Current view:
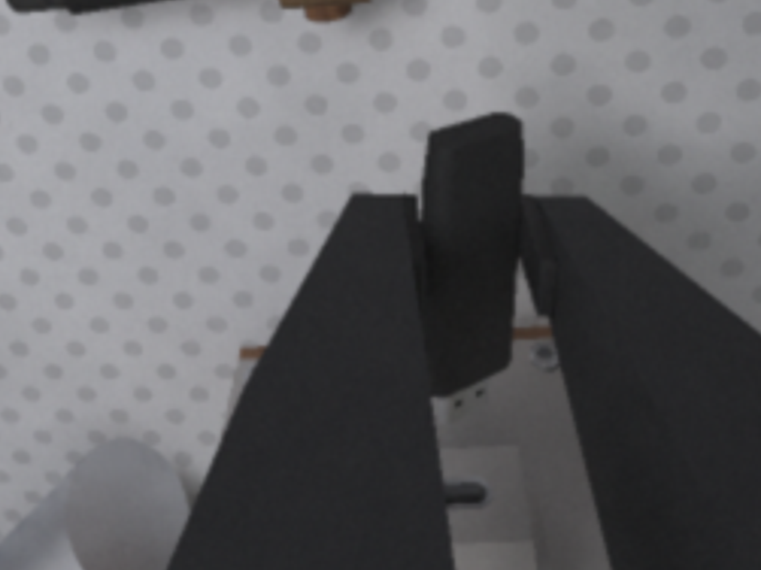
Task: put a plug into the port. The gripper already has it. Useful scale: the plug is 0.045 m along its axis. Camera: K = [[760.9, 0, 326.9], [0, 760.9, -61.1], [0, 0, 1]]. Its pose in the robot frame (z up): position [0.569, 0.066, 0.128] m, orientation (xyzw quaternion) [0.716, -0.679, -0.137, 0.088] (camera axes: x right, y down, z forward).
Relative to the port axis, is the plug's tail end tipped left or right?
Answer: right

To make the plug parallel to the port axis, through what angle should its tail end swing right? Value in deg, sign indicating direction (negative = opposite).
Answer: -9

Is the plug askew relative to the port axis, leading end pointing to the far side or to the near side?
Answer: near side

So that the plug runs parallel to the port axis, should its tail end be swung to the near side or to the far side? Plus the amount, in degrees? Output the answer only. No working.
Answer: 2° to the near side

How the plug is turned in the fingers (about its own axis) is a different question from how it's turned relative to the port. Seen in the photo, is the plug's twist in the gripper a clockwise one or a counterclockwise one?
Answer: It's a counterclockwise twist.

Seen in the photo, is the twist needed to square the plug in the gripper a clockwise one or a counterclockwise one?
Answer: It's a clockwise twist.

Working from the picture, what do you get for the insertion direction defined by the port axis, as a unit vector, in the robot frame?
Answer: [-0.98, -0.21, 0.00]

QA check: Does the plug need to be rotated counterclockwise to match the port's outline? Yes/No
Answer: No

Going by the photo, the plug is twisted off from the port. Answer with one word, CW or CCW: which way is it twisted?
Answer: CCW

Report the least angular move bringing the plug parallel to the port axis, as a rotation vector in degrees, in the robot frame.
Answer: [1, -3, 9]

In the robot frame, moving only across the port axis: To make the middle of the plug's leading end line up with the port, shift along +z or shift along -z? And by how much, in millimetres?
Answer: 4.5 mm +z

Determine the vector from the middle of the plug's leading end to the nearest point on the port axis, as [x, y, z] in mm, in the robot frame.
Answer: [-0.5, 2.6, 4.5]

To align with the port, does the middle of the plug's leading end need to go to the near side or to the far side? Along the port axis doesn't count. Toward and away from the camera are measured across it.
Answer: near side
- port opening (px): (456, 493)
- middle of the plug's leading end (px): (463, 410)
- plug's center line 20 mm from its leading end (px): (468, 294)
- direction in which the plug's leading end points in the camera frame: [0.01, 0.96, 0.27]
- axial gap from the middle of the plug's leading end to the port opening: 10.3 mm
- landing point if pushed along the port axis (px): (471, 462)
